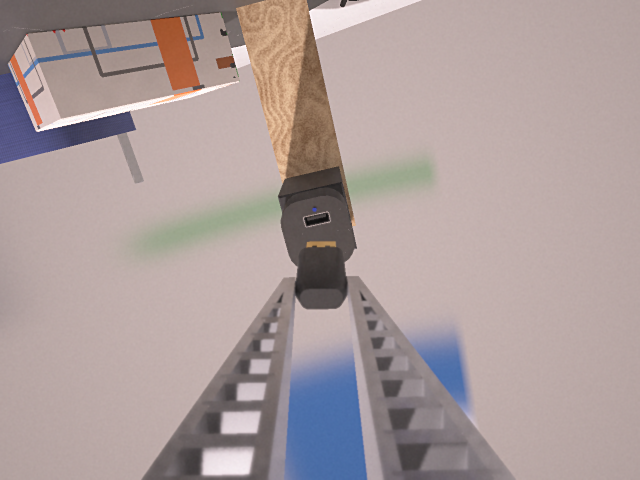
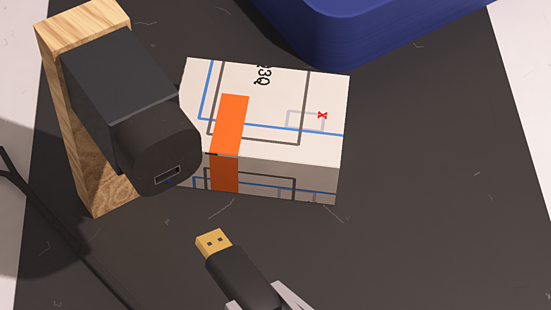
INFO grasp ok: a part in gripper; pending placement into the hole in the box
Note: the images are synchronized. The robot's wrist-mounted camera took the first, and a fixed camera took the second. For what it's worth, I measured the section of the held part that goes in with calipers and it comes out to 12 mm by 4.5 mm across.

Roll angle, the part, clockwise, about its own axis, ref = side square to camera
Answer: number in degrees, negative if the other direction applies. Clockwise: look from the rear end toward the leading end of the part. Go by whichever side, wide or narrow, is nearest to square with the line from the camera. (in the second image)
29

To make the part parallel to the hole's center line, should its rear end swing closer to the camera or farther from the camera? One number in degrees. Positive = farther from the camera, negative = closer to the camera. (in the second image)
2

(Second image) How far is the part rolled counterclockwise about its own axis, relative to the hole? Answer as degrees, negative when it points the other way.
-12

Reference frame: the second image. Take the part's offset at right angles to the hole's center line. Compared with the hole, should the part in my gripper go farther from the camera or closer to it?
It should go farther from the camera.

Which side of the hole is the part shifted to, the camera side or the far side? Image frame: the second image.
The camera side, 1.7 mm.
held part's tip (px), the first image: (321, 246)
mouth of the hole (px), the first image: (316, 219)
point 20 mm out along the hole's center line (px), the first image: (316, 231)
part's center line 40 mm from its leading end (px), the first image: (321, 289)
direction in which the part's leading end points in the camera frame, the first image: [0.00, -0.36, 0.93]
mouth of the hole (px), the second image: (167, 174)
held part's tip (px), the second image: (207, 235)
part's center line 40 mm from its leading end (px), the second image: (258, 304)
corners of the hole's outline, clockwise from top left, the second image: (155, 177), (179, 165), (179, 172), (155, 184)
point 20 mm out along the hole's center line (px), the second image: (190, 206)
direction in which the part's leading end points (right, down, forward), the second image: [-0.56, -0.65, 0.51]
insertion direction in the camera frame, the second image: [-0.56, -0.67, 0.48]
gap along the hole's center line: 37.8 mm
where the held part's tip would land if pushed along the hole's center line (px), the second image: (163, 175)
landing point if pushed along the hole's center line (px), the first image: (321, 220)
